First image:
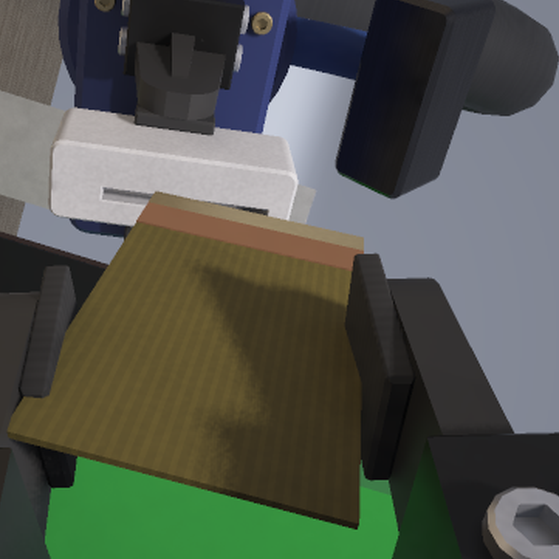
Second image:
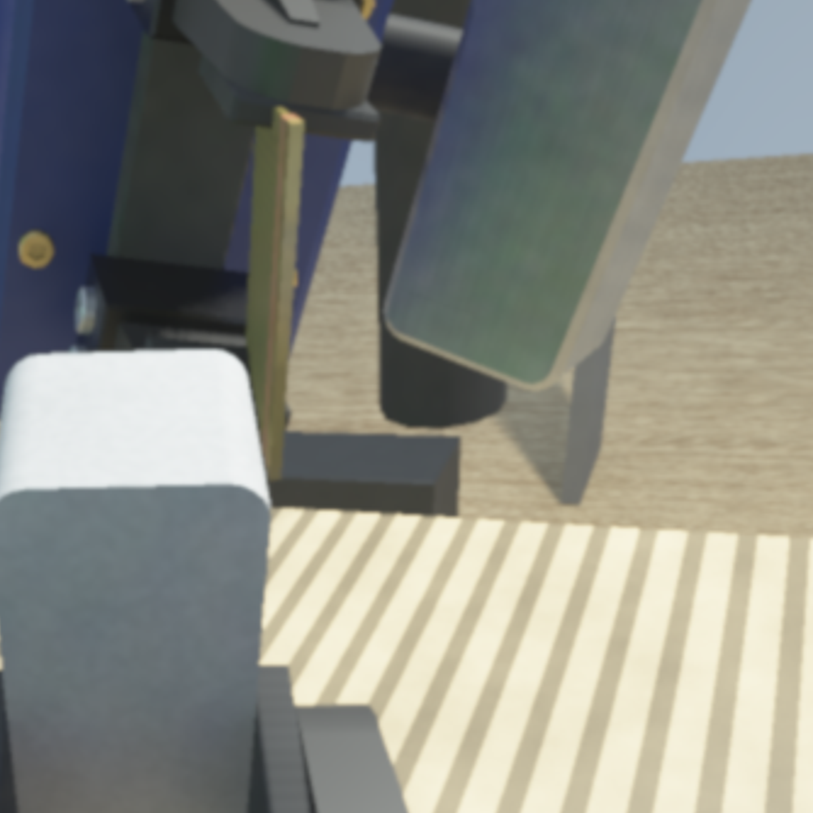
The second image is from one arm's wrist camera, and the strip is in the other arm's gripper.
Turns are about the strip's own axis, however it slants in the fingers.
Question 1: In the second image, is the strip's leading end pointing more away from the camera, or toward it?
Toward

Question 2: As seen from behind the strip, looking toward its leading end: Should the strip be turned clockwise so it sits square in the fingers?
No
